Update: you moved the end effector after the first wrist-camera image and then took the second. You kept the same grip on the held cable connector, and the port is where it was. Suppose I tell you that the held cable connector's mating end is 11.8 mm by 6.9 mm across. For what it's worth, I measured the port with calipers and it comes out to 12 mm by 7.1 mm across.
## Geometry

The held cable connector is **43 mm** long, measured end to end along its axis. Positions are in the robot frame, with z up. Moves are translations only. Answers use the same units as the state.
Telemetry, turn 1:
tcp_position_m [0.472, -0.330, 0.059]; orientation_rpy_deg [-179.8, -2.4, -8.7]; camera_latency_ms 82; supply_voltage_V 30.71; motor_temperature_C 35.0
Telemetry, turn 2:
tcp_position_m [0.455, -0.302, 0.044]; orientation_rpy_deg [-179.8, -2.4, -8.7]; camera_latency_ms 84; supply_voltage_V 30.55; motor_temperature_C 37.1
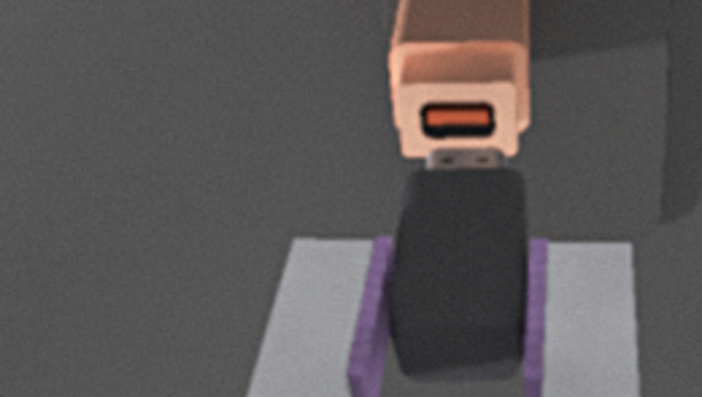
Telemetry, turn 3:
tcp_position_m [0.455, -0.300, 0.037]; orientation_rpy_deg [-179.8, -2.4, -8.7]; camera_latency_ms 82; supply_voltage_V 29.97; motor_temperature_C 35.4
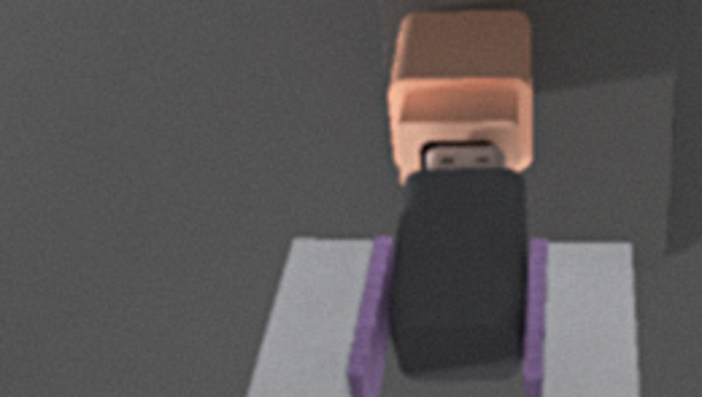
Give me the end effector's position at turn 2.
[0.455, -0.302, 0.044]
